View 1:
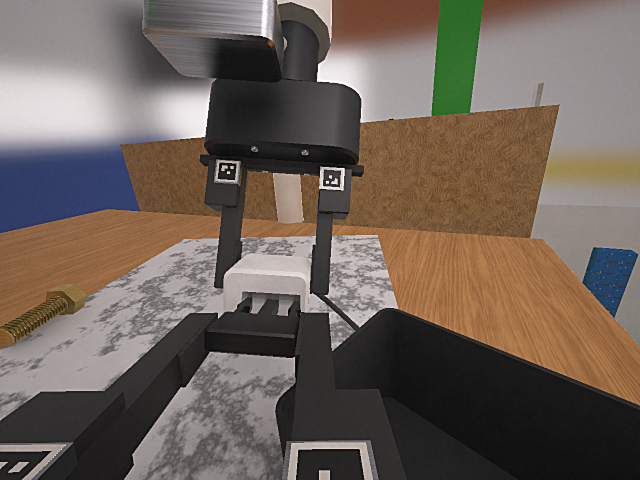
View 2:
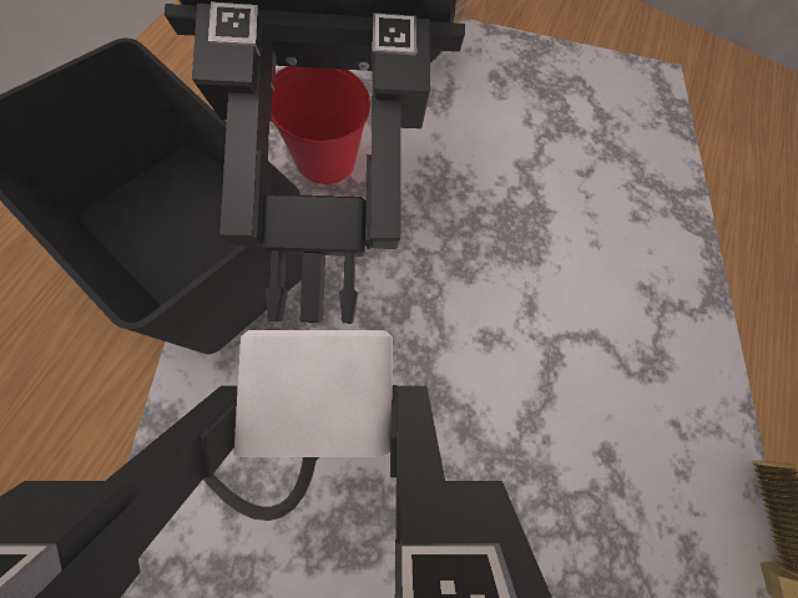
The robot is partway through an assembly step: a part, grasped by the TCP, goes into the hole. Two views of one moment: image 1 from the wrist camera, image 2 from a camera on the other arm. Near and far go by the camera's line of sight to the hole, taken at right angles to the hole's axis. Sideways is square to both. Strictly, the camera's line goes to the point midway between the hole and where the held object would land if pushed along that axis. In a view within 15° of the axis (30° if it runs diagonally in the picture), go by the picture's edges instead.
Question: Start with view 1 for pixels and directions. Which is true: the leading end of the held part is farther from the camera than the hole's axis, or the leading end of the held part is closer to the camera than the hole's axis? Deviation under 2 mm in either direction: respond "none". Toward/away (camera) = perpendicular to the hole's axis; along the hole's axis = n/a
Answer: none
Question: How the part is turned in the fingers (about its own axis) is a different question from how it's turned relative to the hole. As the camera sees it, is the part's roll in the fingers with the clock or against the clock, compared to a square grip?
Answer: with the clock
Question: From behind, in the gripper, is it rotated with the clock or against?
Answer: with
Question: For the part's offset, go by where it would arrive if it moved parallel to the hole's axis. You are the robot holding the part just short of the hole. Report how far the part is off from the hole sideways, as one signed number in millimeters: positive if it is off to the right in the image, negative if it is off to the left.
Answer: +2.4 mm
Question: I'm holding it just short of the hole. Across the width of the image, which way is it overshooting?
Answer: To the right.
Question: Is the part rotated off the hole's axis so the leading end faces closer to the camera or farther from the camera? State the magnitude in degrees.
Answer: farther, 4°
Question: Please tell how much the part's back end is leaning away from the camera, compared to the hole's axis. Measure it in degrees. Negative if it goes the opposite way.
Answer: -4
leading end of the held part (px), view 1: (273, 305)
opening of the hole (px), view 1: (271, 299)
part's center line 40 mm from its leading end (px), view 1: (255, 335)
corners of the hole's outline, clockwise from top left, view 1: (241, 291), (300, 294), (300, 306), (241, 303)
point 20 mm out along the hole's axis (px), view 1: (264, 314)
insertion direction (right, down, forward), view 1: [0.00, -0.18, 0.98]
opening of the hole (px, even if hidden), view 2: (315, 331)
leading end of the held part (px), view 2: (311, 322)
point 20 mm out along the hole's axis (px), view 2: (316, 279)
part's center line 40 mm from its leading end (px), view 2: (315, 219)
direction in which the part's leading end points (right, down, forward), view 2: [-0.03, 1.00, -0.04]
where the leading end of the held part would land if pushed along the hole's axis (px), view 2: (311, 331)
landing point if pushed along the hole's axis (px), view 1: (274, 302)
